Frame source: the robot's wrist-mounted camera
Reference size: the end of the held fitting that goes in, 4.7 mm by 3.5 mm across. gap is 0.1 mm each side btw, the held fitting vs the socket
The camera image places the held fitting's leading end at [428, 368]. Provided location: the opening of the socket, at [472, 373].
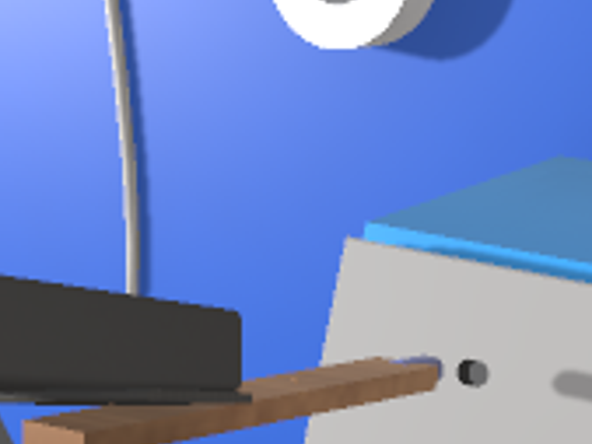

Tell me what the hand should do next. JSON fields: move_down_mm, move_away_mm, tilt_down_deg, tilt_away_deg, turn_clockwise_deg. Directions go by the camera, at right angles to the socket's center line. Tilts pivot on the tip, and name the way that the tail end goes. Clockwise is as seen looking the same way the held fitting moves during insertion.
{"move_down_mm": 0.3, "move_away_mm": -1.6, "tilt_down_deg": -6, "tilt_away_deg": -2, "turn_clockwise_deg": 5}
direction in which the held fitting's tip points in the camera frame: [0.52, -0.14, 0.84]
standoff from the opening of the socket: 11.6 mm
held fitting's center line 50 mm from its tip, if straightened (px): [222, 359]
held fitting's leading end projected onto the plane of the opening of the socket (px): [462, 370]
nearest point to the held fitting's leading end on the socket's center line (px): [439, 371]
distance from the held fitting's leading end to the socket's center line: 1.6 mm
